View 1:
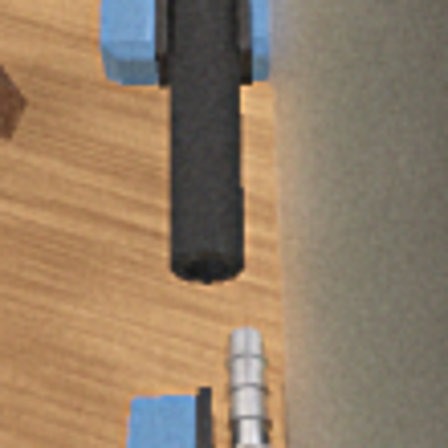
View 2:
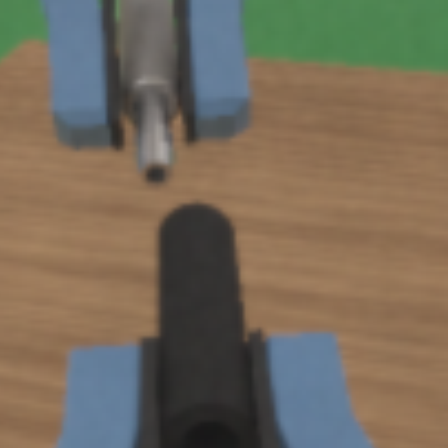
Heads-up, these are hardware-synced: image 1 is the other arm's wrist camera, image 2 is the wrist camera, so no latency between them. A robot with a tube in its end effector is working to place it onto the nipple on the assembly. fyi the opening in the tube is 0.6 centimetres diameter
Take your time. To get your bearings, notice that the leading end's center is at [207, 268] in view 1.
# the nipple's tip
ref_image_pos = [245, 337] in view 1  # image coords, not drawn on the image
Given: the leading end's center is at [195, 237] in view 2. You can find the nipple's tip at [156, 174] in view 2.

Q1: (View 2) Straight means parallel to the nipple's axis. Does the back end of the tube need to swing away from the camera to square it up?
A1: Yes
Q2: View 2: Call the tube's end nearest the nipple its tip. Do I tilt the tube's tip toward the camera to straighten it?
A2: Yes.
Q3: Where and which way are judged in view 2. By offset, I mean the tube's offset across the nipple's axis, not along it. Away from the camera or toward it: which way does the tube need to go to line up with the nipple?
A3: toward
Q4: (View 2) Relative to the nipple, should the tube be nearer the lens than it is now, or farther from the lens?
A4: Nearer
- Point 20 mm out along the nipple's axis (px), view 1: [238, 215]
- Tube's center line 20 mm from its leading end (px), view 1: [205, 140]
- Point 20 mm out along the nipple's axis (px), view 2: [162, 263]
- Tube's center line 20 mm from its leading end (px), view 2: [200, 309]
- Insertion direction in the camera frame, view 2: [-0.07, -0.58, 0.82]
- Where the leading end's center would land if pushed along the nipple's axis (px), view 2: [190, 182]
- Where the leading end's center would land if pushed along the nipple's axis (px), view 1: [209, 347]
